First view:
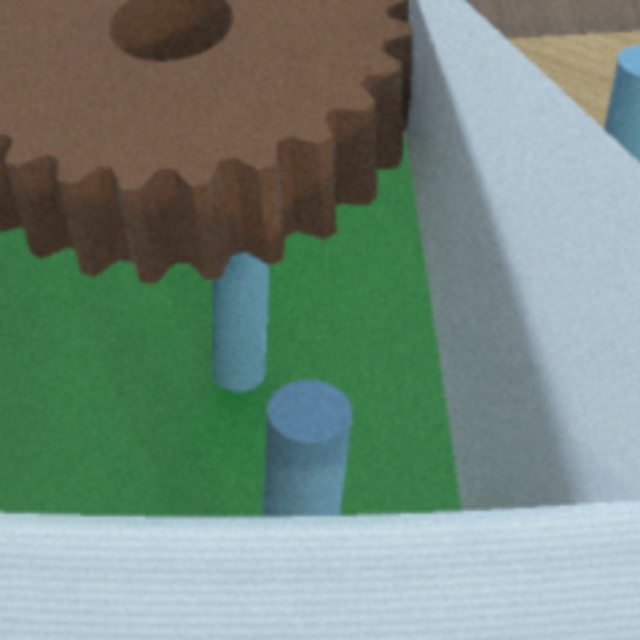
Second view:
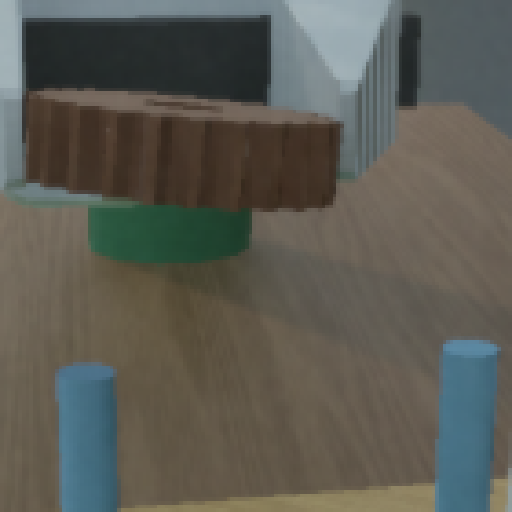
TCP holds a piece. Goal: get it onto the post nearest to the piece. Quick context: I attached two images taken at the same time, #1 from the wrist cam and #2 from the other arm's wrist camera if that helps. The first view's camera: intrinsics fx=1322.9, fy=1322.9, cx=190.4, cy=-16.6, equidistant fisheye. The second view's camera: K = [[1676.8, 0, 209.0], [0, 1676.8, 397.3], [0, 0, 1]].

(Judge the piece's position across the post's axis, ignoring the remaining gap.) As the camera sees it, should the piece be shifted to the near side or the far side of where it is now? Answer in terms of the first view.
the near side
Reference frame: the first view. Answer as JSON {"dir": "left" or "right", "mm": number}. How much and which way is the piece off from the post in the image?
{"dir": "left", "mm": 14.5}
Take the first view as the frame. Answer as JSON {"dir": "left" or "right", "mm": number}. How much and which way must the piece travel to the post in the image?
{"dir": "right", "mm": 14.5}
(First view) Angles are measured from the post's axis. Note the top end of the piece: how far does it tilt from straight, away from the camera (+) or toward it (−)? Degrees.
-5°
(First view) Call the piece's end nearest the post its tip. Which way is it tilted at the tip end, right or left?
right
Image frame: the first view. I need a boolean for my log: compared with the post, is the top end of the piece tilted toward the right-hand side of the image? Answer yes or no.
no
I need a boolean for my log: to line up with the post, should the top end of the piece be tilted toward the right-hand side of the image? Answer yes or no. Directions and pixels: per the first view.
yes
